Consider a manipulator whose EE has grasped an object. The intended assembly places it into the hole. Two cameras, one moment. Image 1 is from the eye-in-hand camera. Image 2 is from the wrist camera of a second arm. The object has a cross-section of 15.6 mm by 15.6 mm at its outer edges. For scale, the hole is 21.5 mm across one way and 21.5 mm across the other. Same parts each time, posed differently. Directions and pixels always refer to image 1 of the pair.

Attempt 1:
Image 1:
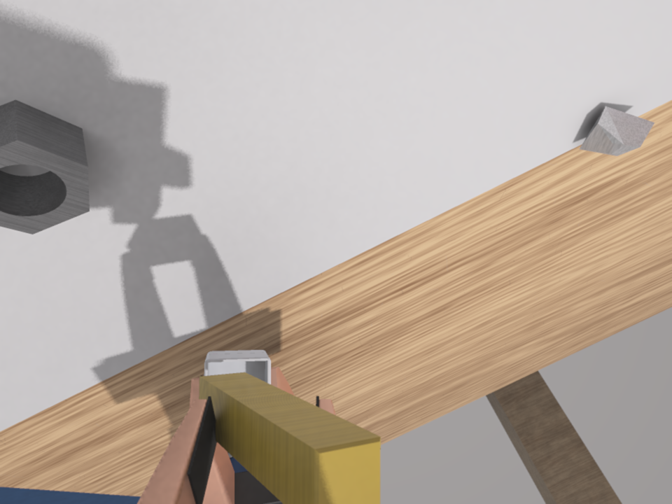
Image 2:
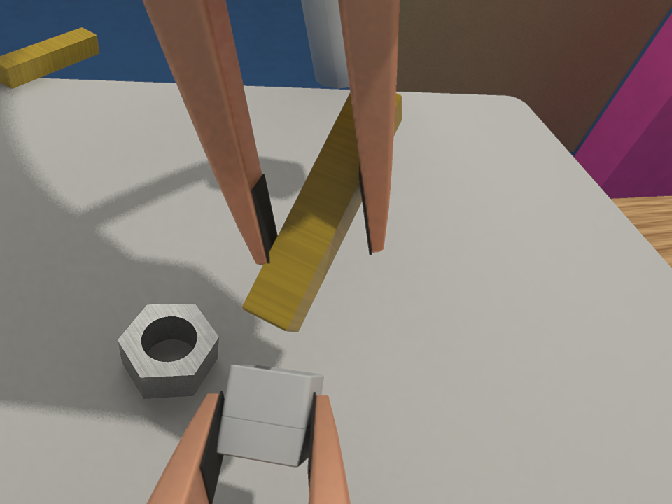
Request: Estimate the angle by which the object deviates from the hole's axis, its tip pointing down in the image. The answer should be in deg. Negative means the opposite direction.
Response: -2
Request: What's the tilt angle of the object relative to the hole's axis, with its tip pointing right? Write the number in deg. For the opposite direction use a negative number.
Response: -19

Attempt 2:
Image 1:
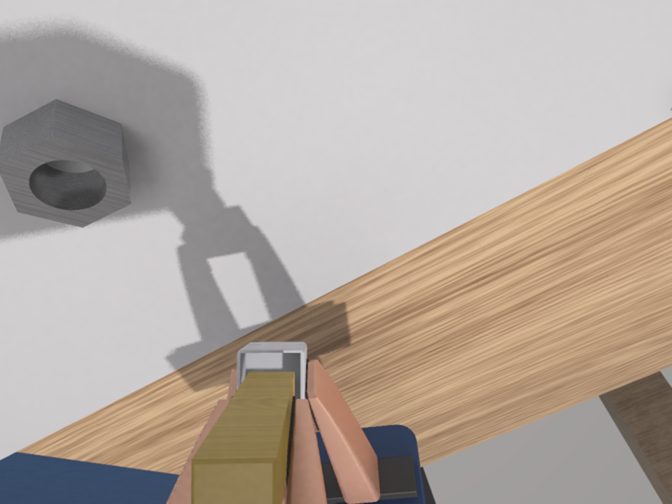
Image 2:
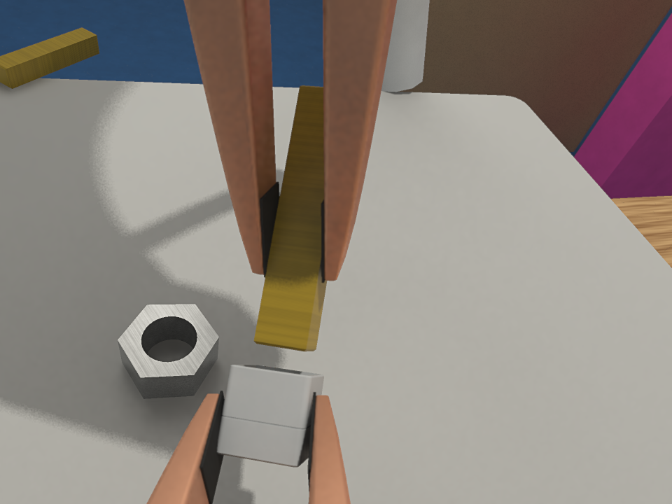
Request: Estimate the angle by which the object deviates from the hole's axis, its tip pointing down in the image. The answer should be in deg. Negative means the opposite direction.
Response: -2
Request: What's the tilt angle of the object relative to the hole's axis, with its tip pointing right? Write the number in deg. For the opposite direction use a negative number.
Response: -1

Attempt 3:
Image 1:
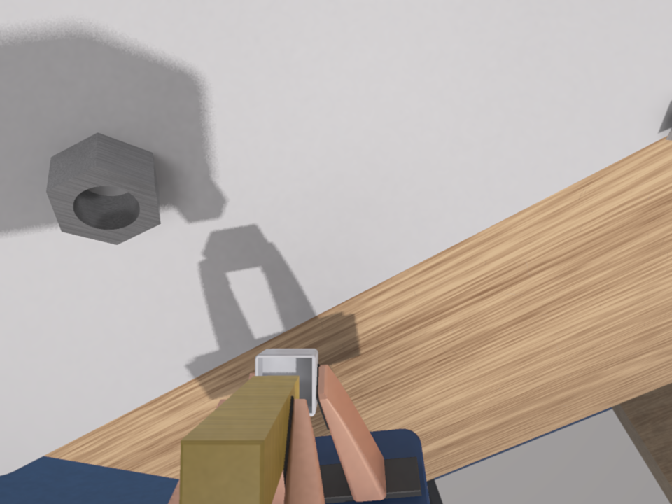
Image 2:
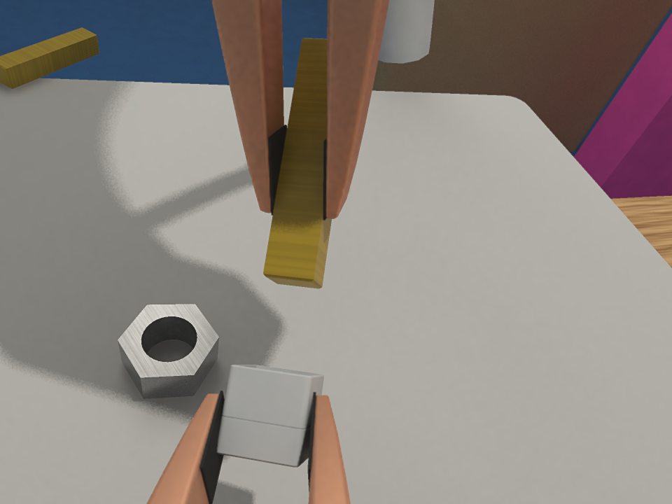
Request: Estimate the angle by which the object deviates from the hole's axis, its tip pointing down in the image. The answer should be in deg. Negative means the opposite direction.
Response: 0
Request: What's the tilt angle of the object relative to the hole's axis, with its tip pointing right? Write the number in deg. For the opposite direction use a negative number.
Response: 0

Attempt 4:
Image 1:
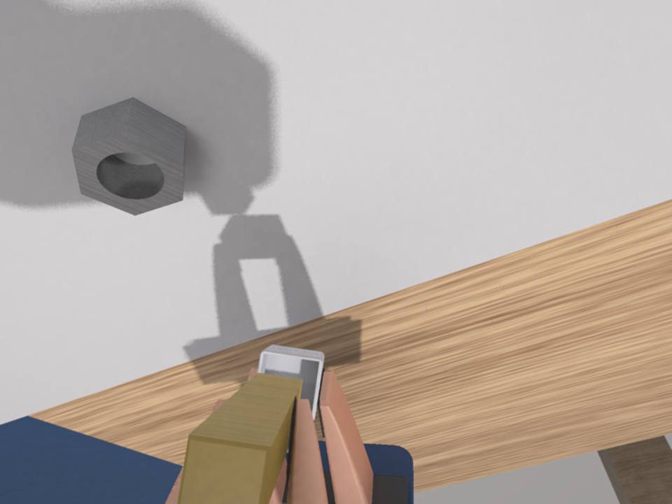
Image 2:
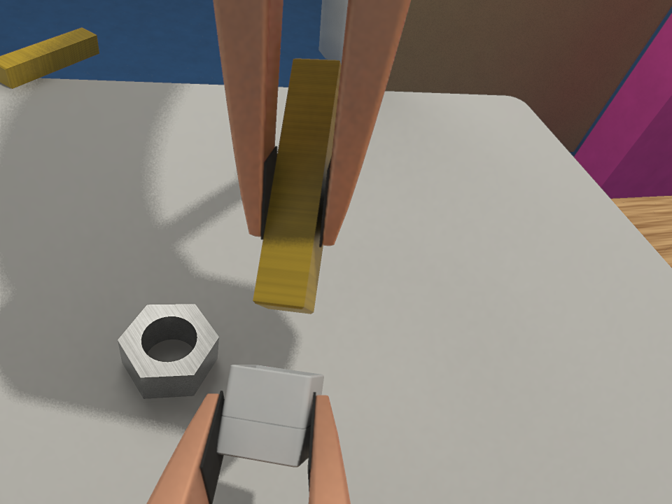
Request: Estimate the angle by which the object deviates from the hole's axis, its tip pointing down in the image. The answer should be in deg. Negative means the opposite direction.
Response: 0
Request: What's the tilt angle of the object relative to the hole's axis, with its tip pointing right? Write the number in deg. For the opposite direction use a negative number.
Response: 0

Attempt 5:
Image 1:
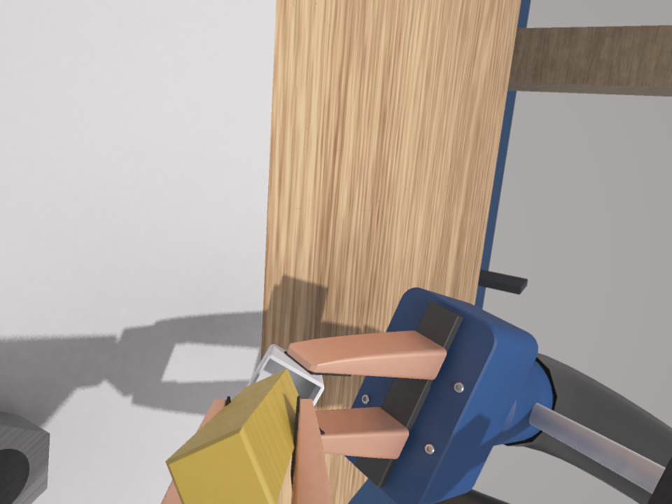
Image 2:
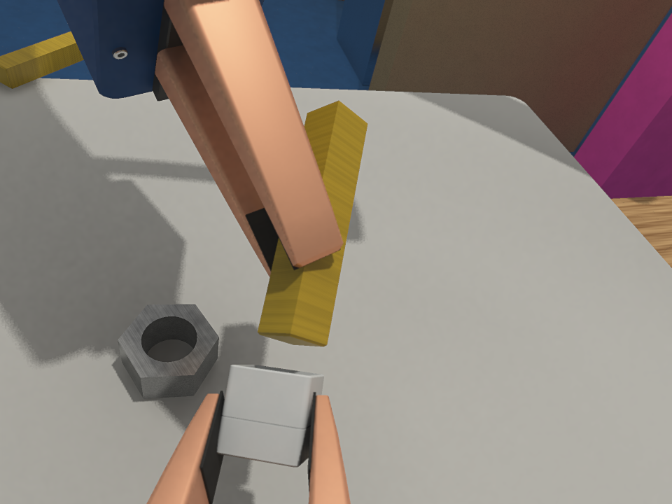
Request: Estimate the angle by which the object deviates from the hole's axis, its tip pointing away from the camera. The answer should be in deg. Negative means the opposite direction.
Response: 4
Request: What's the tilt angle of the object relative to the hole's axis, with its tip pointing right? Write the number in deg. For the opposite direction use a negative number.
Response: 5
